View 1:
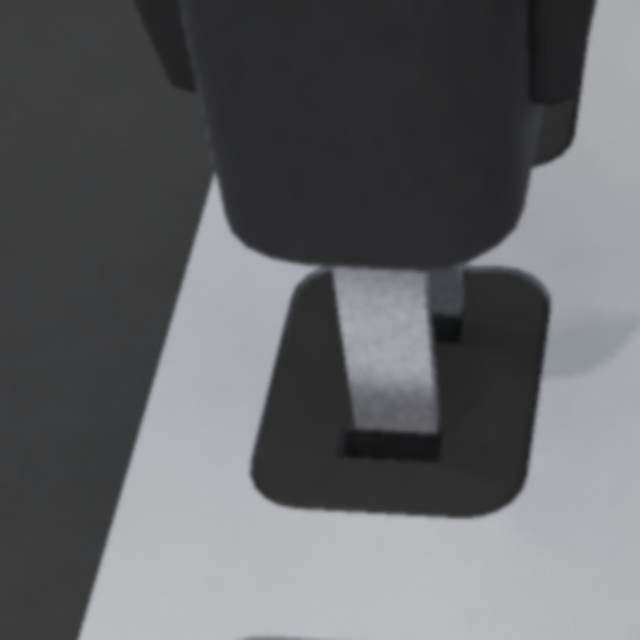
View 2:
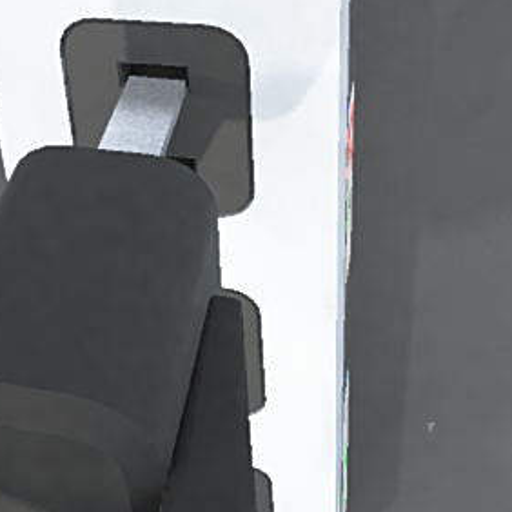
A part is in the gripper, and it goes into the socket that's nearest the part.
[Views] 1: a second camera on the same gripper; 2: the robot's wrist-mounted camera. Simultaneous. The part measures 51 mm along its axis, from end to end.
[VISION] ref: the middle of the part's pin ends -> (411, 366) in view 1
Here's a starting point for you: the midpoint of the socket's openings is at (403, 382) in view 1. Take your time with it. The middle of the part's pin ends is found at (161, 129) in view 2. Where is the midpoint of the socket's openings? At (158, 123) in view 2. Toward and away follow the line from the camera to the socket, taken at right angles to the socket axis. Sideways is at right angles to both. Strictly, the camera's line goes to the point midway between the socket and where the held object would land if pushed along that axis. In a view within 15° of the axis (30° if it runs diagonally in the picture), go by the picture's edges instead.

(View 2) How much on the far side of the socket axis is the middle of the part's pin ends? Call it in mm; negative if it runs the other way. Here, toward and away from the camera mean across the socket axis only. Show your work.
View 2: tip at (161, 129), socket at (158, 123)
View 1: tip at (411, 366), socket at (403, 382)
Let g be the gap along the axis, d the offset away from view 2's camera, and s the offset to the right in view 2
s ≈ 0.5 mm
In view 2 it looks 0.5 mm out along the axis: 0.61 g + 0.79 d = 0.5
In view 1 it looks 1.2 mm out along the axis: 0.71 g - 0.59 d - 0.39 s = 1.2
Solving: g = 1.5 mm, d = -0.5 mm
Answer: -0.5
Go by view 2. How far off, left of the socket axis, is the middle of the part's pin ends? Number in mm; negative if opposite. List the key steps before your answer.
Tip at (161, 129), socket at (158, 123)
Gap along the axis ≈ 1.5 mm
Pushed straight in, it lands at (164, 121)
Its miss has a component of 4.6 px right
Scale that way ≈ 8.72 px/mm
Offset = 4.6 / 8.72 = 0.5 mm
Answer: -0.5
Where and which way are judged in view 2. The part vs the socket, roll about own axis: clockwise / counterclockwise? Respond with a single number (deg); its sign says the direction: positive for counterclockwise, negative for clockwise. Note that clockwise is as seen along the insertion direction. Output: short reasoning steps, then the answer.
Across its tip, its midline runs from (134, 126) to (188, 131)
Matched to the socket, that would run from (134, 127) to (188, 131)
So it's rolled about 1° clockwise
Answer: -1
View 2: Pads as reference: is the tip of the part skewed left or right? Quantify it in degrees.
0 deg
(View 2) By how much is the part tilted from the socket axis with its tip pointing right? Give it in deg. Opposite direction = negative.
0
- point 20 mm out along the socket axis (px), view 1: (381, 169)
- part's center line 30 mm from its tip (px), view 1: (376, 10)
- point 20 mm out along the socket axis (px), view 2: (117, 236)
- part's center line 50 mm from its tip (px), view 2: (37, 491)
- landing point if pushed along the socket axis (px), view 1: (412, 380)
